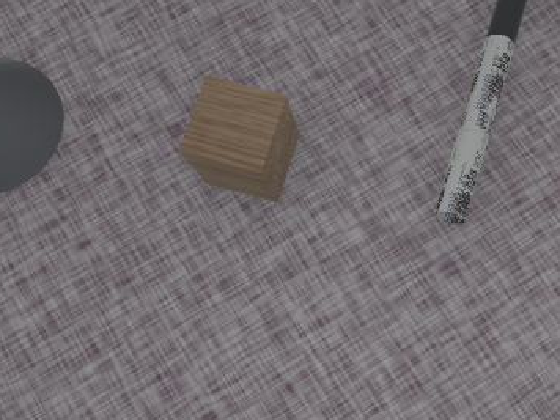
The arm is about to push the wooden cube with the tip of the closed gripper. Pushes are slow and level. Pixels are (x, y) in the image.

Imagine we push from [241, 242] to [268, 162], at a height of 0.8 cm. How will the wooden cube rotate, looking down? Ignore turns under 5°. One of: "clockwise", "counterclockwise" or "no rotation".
counterclockwise
